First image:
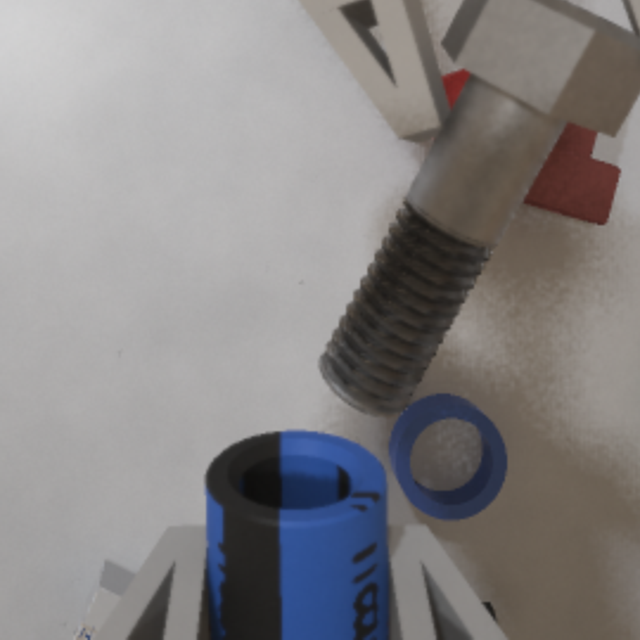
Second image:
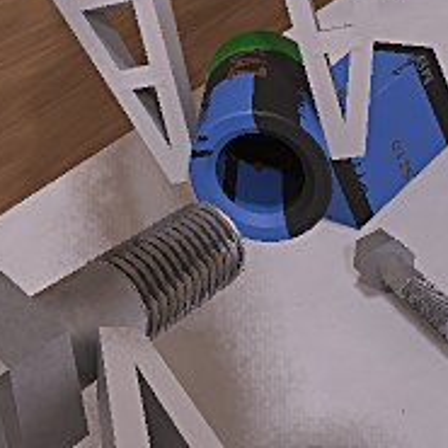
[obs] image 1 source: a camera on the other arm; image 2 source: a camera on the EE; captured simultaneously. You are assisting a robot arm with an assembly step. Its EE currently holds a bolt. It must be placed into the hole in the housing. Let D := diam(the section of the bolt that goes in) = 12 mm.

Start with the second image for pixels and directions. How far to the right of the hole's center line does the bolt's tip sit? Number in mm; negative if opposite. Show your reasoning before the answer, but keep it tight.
Tip at (212, 240), hole at (259, 177)
Gap along the axis ≈ 8.2 mm
Pushed straight in, it lands at (215, 213)
Its miss has a component of 40.4 px to the left
Scale that way ≈ 6.8 px/mm
Offset = 40.4 / 6.8 = 5.9 mm
Answer: -5.9
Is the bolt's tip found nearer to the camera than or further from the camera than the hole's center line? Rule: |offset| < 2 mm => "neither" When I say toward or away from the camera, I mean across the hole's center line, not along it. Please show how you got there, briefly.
The second image: tip at (212, 240), hole at (259, 177)
The first image: tip at (360, 385), hole at (295, 471)
Let g be the gap along the axis, d the offset away from the second image's camera, and s the offset to the right in the second image
s ≈ -5.9 mm
In the second image it looks 9.8 mm out along the axis: 0.43 g + 0.9 d + 0.04 s = 9.8
In the first image it looks 9.4 mm out along the axis: 0.88 g + 0.44 d + 0.17 s = 9.4
Solving: g = 8.2 mm, d = 7.2 mm
Answer: Further
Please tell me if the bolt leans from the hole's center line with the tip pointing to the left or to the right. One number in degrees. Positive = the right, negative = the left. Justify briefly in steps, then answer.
Tip at (212, 240)
30 mm back along its center line: (82, 325)
If it were straight, that would be at (194, 374)
The difference has a component of 120.7 px to the left
At about 8.54 px/mm, that's 120.7 / 8.54 = 14.1 mm
Its tail end leans asin(14.1 / 30) = 28° that way, so its tip points to the right
Answer: 28
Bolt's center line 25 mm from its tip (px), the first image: (455, 211)
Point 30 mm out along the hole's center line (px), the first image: (289, 217)
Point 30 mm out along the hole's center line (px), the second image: (254, 289)
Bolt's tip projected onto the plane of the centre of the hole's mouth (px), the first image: (361, 451)
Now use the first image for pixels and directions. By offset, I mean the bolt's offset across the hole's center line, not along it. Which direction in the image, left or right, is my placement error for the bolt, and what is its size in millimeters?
Right, 7.9 mm
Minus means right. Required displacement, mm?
7.9 mm
